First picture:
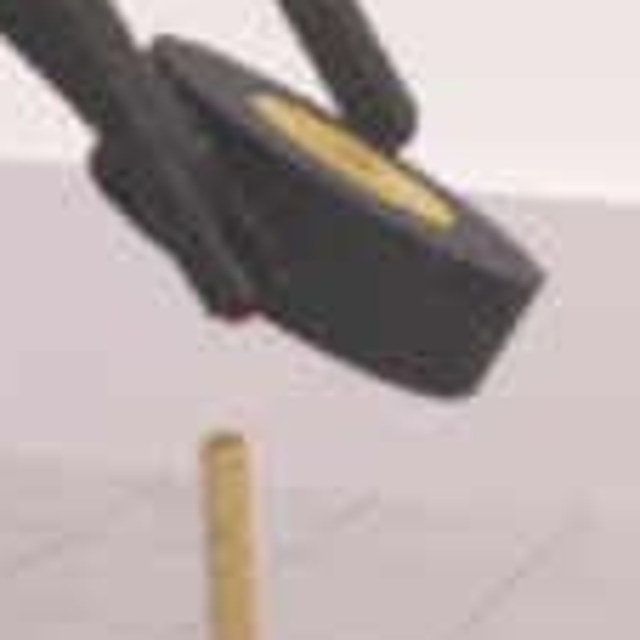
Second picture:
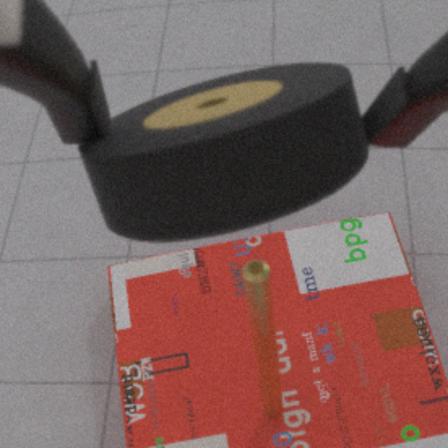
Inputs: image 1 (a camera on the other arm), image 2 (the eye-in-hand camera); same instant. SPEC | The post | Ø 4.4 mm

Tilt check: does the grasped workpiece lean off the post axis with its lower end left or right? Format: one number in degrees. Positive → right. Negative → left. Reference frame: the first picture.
-32
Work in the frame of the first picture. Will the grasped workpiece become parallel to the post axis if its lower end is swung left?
No
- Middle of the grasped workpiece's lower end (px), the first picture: [282, 280]
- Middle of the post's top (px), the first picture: [222, 430]
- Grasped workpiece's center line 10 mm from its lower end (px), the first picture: [339, 184]
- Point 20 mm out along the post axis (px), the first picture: [212, 210]
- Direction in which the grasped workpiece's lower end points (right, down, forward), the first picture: [-0.54, 0.80, 0.25]
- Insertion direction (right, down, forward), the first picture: [-0.02, 0.93, 0.37]
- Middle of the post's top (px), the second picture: [255, 267]
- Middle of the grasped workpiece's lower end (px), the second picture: [236, 183]
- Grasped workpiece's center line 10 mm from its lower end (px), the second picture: [217, 120]
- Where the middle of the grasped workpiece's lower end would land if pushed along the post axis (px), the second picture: [244, 239]
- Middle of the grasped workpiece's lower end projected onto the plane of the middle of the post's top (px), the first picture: [287, 430]
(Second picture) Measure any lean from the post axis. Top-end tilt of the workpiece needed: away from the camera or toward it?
The top end needs tilting 31° toward the camera.
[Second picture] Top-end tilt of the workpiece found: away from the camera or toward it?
The top end is tilted 31° away from the camera.
